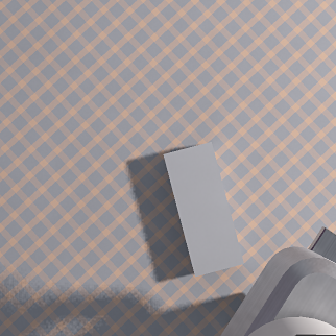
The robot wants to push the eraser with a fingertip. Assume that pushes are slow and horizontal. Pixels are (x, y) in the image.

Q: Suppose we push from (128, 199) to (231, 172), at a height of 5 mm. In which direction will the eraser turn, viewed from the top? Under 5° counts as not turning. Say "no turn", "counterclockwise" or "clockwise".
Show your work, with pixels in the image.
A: In the image, it goes mostly right.
The center of mass is at (203, 208).
The push's line passes above the center of mass.
Pushing right, above the center of mass, turns it clockwise.
Answer: clockwise
